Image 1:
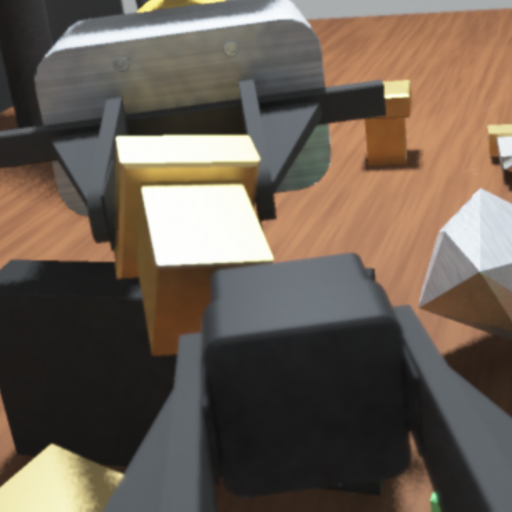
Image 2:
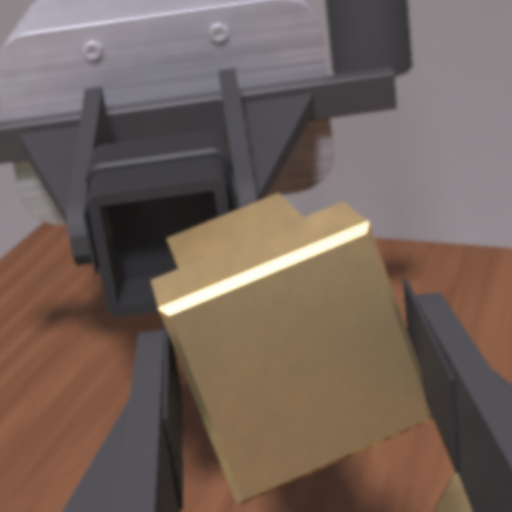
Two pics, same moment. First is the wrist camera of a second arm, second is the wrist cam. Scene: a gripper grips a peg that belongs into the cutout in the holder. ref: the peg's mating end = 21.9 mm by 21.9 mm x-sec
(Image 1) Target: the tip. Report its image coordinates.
(211, 308)
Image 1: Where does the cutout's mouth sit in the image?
(292, 327)
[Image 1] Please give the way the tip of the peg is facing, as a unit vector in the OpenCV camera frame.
[0.20, 0.46, -0.86]
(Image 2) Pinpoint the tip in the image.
(243, 269)
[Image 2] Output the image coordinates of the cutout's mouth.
(165, 249)
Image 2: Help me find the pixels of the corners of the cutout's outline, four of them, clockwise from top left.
(99, 206), (214, 190), (228, 292), (118, 307)
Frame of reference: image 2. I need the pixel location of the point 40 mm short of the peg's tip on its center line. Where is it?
(297, 356)
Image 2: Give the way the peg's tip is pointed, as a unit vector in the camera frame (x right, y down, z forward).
[-0.14, -0.11, 0.98]
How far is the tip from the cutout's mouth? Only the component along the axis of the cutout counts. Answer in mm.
11.1 mm
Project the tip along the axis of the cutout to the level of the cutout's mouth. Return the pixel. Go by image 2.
(239, 241)
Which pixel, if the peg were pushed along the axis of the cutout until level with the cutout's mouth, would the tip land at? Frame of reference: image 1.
(212, 340)
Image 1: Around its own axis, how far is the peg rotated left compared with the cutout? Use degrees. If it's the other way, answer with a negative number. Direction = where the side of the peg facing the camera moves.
-12
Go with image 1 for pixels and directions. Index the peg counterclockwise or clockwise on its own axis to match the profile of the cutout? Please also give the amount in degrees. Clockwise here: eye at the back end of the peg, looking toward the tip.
clockwise, 12°
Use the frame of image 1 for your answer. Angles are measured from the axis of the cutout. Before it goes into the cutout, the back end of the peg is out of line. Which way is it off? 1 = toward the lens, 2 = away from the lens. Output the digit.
1
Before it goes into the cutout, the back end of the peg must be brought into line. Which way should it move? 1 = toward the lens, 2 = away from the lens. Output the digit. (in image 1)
2
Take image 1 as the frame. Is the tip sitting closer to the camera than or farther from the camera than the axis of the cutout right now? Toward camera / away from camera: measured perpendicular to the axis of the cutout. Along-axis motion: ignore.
farther
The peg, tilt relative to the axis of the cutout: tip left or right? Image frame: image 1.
right
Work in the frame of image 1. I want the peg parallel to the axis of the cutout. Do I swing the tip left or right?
left
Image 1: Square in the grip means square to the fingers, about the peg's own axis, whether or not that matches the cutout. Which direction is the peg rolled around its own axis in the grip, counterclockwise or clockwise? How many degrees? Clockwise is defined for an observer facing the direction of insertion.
counterclockwise, 12°
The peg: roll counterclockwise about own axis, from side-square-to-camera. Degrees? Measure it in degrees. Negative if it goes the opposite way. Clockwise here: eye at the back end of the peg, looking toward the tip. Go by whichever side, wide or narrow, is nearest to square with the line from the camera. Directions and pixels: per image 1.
17
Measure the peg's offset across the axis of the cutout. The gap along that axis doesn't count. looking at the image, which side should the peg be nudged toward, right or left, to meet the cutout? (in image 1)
right
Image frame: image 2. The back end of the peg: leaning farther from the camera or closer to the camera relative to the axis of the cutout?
closer
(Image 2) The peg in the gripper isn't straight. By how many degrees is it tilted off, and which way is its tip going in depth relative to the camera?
11°, tip away from the camera
